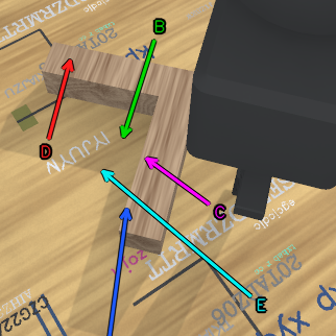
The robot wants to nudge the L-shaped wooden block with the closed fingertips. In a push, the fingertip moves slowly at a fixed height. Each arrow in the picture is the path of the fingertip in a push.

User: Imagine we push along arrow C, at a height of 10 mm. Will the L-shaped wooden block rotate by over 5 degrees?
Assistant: Yes
